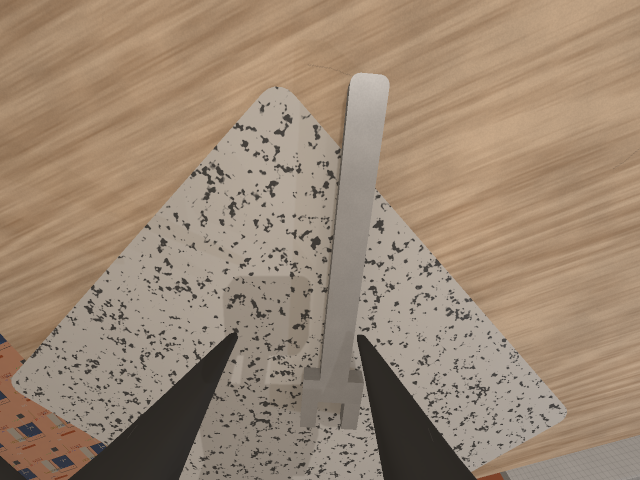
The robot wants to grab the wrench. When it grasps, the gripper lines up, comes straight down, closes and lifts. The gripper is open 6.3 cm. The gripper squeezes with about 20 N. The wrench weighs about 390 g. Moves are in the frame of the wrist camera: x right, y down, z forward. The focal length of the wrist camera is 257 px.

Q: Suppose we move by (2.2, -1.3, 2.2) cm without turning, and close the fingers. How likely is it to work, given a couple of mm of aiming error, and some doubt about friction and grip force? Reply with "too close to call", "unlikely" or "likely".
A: likely

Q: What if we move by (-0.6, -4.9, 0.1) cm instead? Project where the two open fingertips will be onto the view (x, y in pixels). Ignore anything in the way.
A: (226, 243) and (345, 245)

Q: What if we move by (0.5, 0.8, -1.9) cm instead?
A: (234, 369) and (373, 371)
